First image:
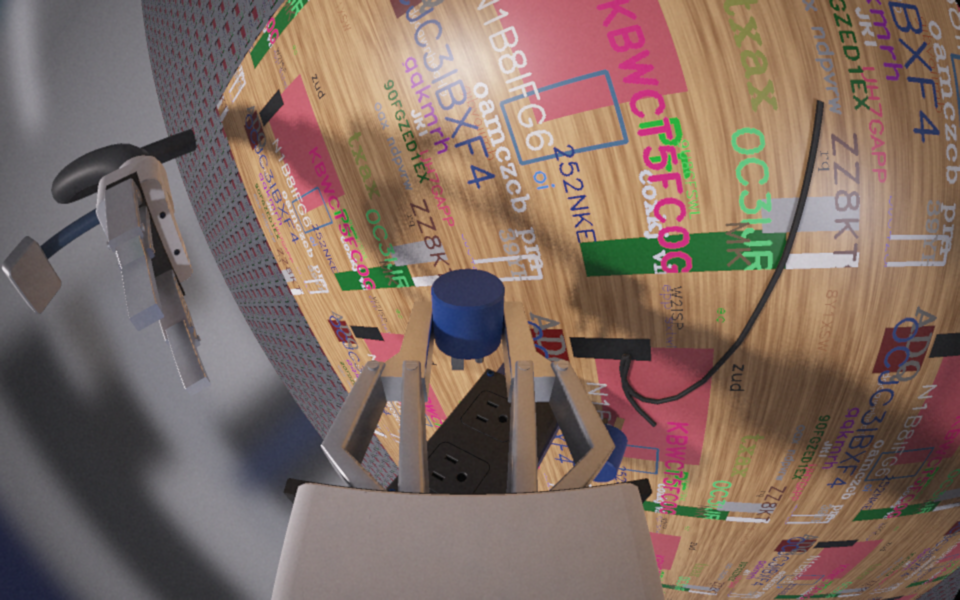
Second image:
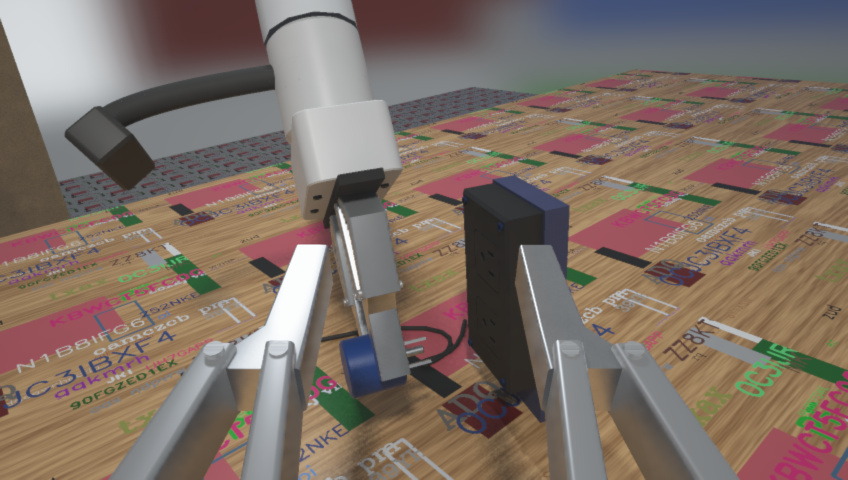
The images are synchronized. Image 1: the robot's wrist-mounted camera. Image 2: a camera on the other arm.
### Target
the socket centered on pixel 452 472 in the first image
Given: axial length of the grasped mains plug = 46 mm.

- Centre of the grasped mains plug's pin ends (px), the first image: (468, 360)
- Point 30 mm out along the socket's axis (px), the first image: (448, 443)
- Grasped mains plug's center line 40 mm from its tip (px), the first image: (468, 297)
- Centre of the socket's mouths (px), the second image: (486, 260)
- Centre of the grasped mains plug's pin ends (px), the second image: (425, 349)
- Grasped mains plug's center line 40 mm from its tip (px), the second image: (356, 367)
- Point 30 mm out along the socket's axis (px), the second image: (438, 272)
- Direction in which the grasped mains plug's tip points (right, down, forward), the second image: [0.94, -0.19, 0.26]
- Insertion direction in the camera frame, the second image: [0.93, -0.20, 0.29]
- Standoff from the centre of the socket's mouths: 0.0457 m
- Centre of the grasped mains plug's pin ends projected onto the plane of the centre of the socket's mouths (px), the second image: (497, 329)
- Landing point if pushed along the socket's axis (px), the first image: (470, 413)

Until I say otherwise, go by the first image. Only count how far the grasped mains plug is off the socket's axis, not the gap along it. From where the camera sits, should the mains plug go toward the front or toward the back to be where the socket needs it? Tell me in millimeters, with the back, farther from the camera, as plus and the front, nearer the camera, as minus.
-39.2 mm

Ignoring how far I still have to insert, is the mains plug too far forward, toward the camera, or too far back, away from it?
It's too far back.

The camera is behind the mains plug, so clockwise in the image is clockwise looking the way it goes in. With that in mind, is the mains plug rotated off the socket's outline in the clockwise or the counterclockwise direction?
It's rotated off in the counterclockwise direction.

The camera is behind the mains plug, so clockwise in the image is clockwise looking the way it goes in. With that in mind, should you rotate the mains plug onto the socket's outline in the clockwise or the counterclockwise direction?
Rotate it in the clockwise direction.

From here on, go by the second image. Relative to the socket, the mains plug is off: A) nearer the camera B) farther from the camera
B

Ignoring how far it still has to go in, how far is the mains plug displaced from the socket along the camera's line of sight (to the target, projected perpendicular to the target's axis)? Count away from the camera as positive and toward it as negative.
+10.4 mm
